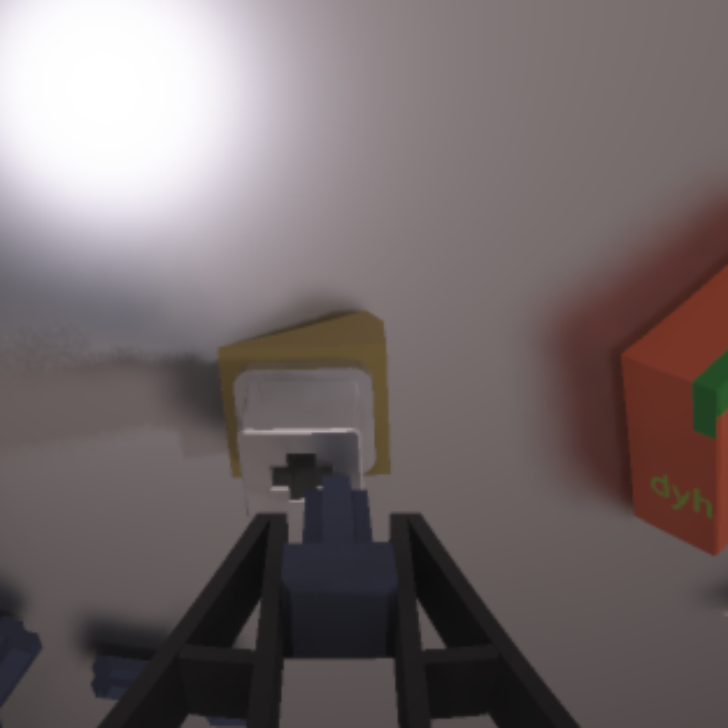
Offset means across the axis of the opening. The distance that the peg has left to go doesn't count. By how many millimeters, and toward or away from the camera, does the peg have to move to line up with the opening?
1.3 mm toward the camera.
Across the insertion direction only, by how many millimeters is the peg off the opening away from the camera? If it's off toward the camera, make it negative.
+1.3 mm
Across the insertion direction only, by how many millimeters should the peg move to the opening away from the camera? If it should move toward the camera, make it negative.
-1.3 mm
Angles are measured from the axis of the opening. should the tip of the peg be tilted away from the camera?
no
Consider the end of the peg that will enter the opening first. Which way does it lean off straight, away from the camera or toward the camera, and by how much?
Away from the camera, 11°
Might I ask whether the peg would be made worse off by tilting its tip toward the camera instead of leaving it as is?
No
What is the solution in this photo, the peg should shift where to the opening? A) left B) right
A
